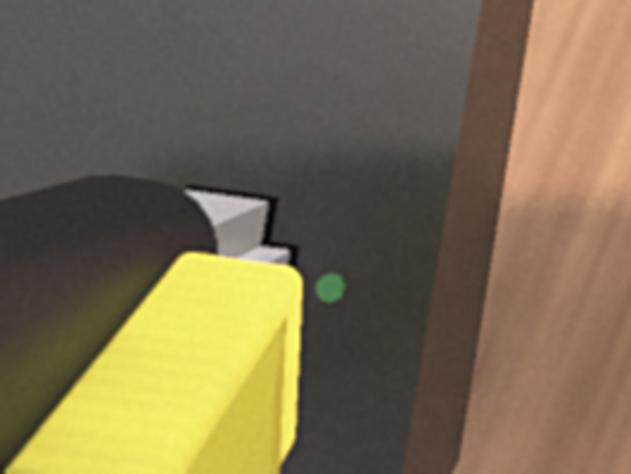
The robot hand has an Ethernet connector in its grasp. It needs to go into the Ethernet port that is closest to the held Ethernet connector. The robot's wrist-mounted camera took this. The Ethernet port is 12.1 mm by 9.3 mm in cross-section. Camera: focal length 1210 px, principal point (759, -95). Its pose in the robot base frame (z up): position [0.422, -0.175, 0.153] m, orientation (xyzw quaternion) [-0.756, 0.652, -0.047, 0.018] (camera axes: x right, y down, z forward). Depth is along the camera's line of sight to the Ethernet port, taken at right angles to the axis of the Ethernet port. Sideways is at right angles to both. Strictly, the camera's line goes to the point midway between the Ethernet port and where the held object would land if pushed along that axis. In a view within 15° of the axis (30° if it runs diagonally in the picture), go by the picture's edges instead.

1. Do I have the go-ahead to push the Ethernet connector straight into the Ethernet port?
Yes. It's lined up and straight, so slide it straight in.
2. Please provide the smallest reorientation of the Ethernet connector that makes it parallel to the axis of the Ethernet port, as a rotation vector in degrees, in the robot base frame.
[0, 0, 0]
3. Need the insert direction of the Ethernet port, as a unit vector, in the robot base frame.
[0.00, 0.00, -1.00]
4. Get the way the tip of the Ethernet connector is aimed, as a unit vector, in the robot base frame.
[0.00, 0.00, -1.00]
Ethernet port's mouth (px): (217, 271)
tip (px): (209, 274)
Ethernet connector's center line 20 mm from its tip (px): (69, 348)
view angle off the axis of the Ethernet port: 23.4 degrees
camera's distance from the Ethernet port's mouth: 10.3 cm
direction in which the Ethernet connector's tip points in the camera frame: [-0.05, 0.09, 1.00]
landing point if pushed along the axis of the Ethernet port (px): (216, 270)
